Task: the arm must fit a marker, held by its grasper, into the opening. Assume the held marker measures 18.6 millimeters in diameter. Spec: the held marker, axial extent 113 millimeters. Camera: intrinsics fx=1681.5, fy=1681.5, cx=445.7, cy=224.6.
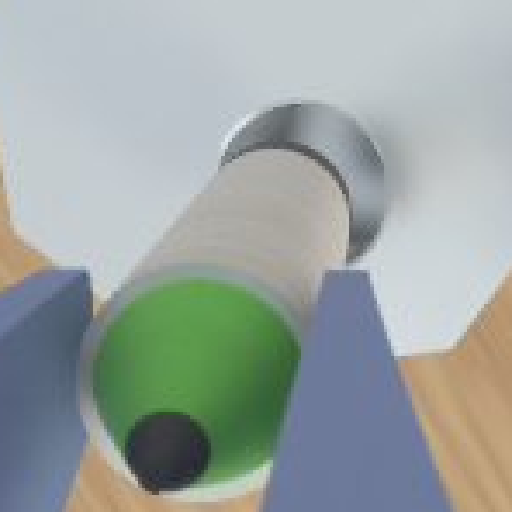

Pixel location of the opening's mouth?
[300, 191]
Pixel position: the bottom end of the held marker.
[279, 211]
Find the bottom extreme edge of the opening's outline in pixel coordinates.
[301, 278]
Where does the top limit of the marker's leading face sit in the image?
[278, 147]
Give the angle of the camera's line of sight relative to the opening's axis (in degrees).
15°
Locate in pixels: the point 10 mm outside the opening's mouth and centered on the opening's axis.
[283, 201]
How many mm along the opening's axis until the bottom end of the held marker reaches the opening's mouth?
Hard to tell from nearly end-on: roughly 8 to 31 mm. A side view would help.
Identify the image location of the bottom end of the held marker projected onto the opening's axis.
[277, 204]
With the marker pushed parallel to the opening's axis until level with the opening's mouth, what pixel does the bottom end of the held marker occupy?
[301, 198]
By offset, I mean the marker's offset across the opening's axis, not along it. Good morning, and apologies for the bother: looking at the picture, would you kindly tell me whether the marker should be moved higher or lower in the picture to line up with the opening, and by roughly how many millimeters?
Higher, by 0.9 mm
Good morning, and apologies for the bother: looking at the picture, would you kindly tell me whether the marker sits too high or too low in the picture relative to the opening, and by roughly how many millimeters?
Too low, by 0.9 mm
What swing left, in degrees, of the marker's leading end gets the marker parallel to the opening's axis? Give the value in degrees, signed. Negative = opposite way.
-9
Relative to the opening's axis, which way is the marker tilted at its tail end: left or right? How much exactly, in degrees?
Right, 9°
